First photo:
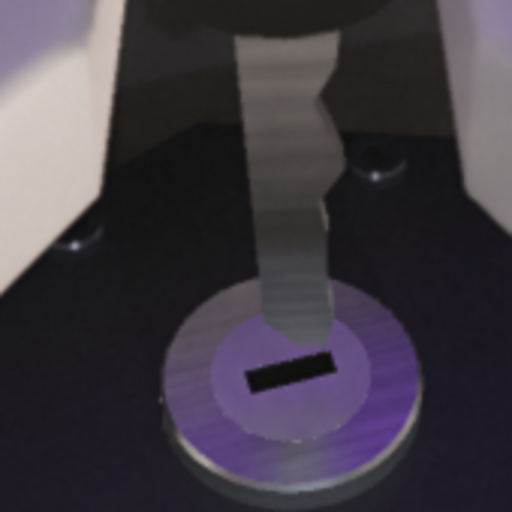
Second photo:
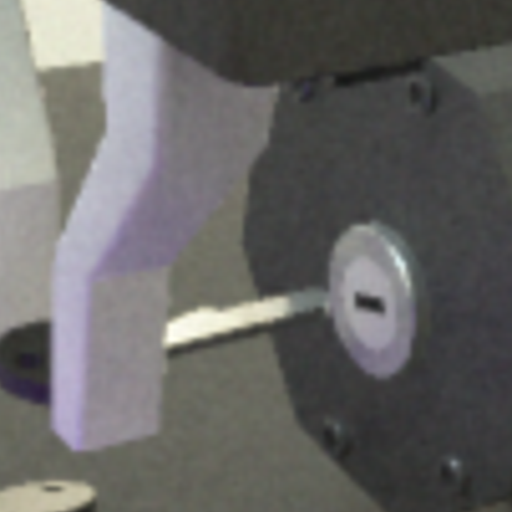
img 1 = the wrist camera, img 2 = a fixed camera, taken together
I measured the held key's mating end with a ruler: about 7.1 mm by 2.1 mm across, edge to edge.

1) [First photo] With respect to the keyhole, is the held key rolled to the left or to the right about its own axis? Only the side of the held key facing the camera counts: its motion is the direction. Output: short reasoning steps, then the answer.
Across its leading end, its midline runs from (298,334) to (325,333)
Matched to the keyhole, that would run from (298,337) to (324,330)
So it's rolled about 16° to the left
Answer: left
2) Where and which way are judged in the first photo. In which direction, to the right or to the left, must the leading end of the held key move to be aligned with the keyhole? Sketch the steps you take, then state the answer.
Leading end at (311,333), keyhole at (290,372)
Gap along the axis ≈ 6.4 mm
Pushed straight in, it lands at (312,385)
Its miss has a component of 21.2 px to the right
Scale that way ≈ 12.32 px/mm
Offset = 21.2 / 12.32 = 1.7 mm
Answer: left
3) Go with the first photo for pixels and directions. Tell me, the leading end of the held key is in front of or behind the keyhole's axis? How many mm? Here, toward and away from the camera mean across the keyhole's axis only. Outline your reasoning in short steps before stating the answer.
The first photo: leading end at (311,333), keyhole at (290,372)
The second photo: leading end at (325,298), keyhole at (369,303)
Let g be the gap along the axis, d the offset away from the first photo's camera, and s the offset to the right in the first photo
s ≈ 1.7 mm
In the first photo it looks 2.8 mm out along the axis: 0.62 g + 0.79 d - 0.01 s = 2.8
In the second photo it looks -2.1 mm across the axis (down is positive): 0.86 d - 0.52 s = -2.1
Solving: g = 6.3 mm, d = -1.4 mm
Answer: in front, 1.4 mm
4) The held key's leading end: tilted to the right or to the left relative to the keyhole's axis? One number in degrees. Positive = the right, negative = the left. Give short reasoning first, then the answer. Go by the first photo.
Leading end at (311,333)
30 mm back along its center line: (290,44)
If it were straight, that would be at (309,39)
The difference has a component of 19.5 px to the left
At about 14.93 px/mm, that's 19.5 / 14.93 = 1.3 mm
Its back end leans asin(1.3 / 30) = 2° that way, so its leading end points to the right
Answer: 2
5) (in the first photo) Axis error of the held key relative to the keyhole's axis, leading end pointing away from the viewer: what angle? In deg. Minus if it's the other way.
1
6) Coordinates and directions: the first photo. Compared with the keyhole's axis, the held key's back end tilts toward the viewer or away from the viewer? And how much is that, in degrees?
toward, 1 deg
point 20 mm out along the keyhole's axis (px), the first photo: (287,197)
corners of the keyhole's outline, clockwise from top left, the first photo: (243,371), (329,349), (338,372), (251,394)
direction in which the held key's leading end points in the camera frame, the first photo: [0.06, 0.81, 0.58]
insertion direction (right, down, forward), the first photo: [0.01, 0.82, 0.57]
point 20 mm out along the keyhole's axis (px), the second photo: (248,332)
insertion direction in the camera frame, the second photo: [0.82, -0.21, 0.53]
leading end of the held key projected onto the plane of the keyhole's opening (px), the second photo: (363,289)
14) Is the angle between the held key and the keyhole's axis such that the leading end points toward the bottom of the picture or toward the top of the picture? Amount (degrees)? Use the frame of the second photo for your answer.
0 deg
